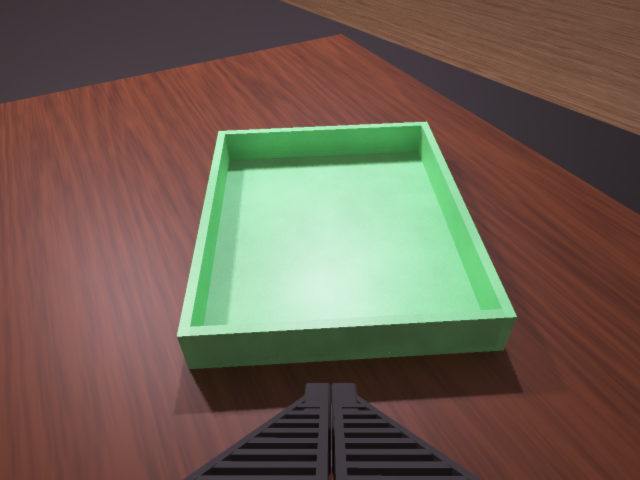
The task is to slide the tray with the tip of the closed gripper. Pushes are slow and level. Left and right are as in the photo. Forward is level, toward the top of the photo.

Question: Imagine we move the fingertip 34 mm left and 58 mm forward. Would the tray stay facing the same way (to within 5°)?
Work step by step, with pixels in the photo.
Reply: The push goes from (331, 402) to (246, 274).
In the photo, it goes mostly up.
The center of mass is at (333, 226). Projected to the push's height, it's at (333, 210).
The push's line passes left of the center of mass.
Pushing up, left of the center of mass, turns it clockwise.
Answer: No

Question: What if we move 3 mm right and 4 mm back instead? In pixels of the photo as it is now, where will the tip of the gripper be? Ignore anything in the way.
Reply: (341, 414)

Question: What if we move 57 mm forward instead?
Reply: (328, 276)

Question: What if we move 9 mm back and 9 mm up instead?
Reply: (331, 412)

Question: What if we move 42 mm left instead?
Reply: (201, 404)

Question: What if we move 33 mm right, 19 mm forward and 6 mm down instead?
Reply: (420, 361)

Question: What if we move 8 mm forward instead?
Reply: (330, 381)
